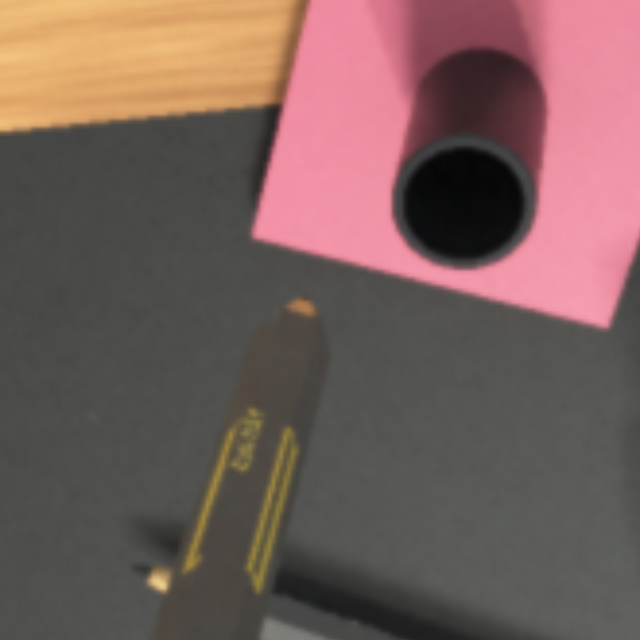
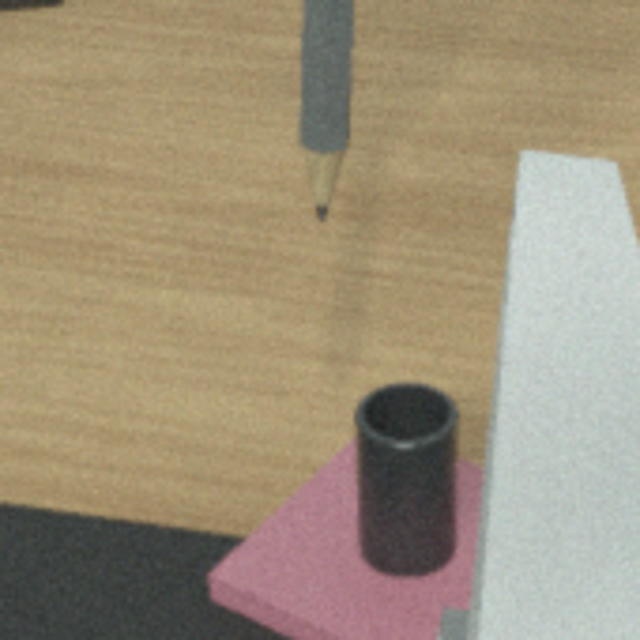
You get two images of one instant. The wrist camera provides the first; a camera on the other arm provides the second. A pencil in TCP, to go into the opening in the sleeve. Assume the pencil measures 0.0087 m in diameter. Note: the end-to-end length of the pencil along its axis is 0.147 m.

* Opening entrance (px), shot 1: [463, 204]
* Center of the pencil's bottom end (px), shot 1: [304, 300]
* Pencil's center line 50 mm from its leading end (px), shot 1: [253, 475]
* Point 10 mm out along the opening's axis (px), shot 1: [457, 237]
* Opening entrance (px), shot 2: [406, 412]
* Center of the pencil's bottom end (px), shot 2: [322, 221]
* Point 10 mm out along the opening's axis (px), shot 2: [406, 366]
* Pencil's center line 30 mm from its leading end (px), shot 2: [327, 50]
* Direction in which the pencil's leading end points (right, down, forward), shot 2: [-0.07, 0.86, 0.50]
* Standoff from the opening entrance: 34.2 mm
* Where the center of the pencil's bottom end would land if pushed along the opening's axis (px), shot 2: [328, 385]
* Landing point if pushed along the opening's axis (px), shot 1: [338, 181]

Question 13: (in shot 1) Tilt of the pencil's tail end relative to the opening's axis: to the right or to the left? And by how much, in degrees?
0°

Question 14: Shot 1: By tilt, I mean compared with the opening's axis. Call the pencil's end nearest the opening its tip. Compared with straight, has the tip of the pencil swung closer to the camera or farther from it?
farther

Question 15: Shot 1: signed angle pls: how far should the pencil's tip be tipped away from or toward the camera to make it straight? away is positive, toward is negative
-6°

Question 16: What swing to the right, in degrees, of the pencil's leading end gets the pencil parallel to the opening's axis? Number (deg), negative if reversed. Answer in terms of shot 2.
+4
